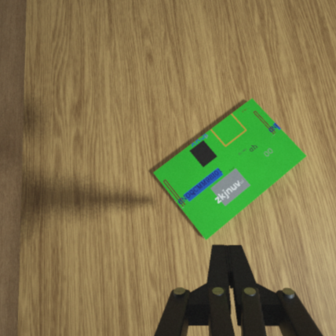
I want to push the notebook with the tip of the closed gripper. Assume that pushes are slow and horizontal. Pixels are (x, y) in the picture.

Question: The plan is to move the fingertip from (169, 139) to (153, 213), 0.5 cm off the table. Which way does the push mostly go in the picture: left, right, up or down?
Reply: down

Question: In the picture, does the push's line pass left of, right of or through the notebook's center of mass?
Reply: Left of it

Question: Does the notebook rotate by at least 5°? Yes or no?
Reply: Yes
